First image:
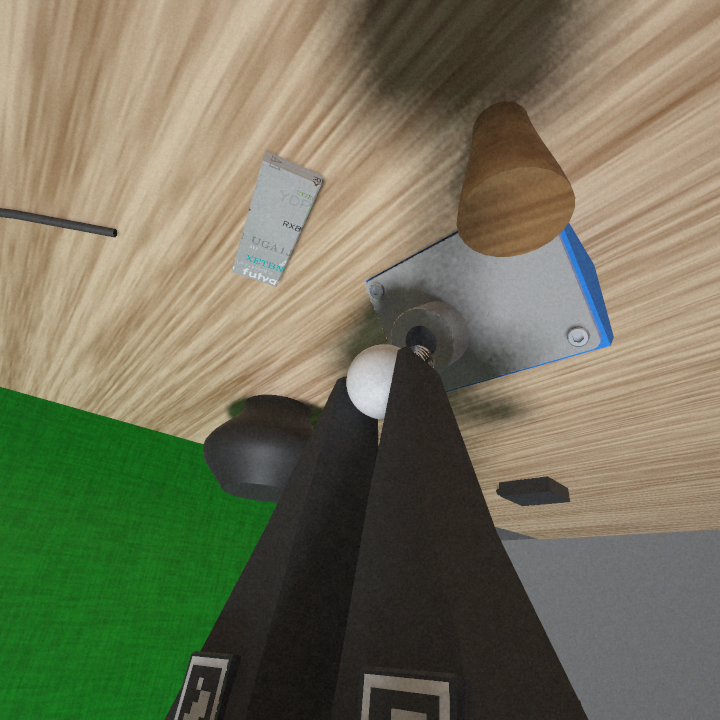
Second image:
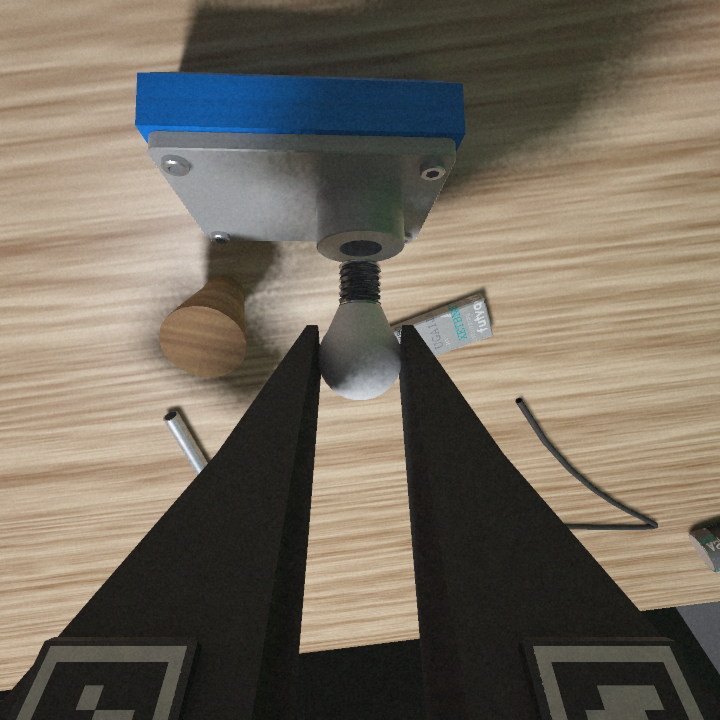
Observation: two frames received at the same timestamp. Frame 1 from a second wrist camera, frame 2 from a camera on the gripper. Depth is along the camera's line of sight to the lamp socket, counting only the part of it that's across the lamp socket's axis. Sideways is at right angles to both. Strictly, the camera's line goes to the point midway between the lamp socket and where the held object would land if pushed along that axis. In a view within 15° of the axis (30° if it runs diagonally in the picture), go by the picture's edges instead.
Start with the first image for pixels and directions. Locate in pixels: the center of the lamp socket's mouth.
(420,342)
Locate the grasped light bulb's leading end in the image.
(419,360)
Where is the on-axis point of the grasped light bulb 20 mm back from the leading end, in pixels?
(393,376)
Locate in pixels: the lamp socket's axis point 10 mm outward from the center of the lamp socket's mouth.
(408,348)
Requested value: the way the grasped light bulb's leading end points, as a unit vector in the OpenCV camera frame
[0.54, -0.24, 0.81]
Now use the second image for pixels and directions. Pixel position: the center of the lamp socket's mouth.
(360,248)
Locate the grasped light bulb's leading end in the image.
(359,265)
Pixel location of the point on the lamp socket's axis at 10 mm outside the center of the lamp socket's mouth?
(361,281)
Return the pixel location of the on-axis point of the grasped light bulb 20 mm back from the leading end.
(359,336)
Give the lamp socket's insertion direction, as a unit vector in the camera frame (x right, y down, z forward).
[-0.03, -0.99, 0.12]
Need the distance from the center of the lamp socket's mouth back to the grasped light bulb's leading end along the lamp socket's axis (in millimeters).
7
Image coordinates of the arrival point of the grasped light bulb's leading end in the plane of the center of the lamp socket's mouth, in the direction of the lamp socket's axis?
(359,241)
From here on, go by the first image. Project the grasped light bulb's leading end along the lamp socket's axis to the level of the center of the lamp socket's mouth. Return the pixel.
(428,355)
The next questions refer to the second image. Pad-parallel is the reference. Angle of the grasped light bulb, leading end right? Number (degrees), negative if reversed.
0
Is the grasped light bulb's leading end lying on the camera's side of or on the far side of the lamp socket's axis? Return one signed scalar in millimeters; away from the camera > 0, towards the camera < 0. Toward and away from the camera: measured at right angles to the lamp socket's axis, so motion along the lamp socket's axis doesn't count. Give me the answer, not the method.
-6
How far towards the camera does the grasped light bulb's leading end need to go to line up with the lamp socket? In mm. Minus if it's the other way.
-6
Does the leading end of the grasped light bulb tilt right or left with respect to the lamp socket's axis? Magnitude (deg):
1 degree right
